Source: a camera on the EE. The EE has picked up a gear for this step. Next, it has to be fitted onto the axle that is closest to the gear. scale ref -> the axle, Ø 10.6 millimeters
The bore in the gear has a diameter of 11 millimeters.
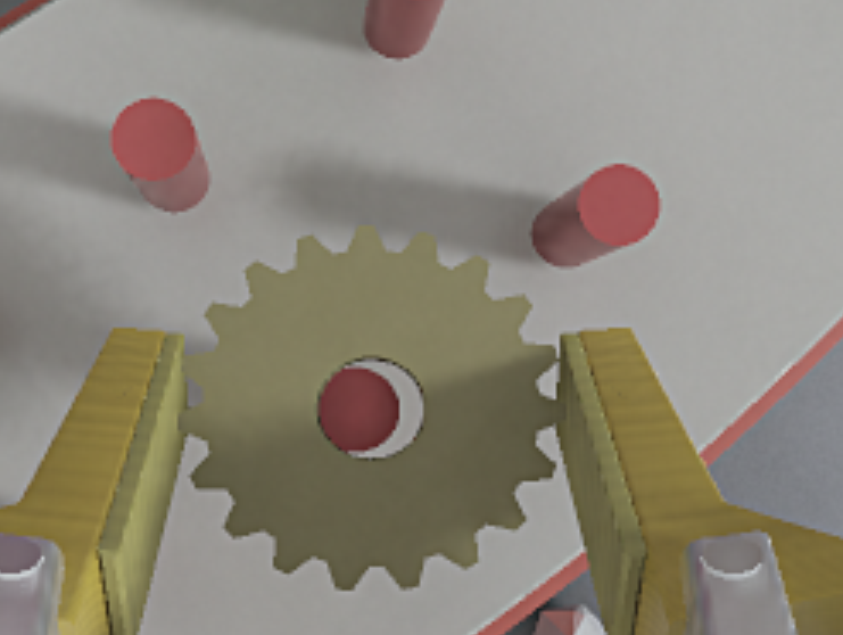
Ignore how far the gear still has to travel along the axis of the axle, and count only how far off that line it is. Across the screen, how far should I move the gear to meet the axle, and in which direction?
0.9 mm to the left

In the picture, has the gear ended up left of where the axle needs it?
No

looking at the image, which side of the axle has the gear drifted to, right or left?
right
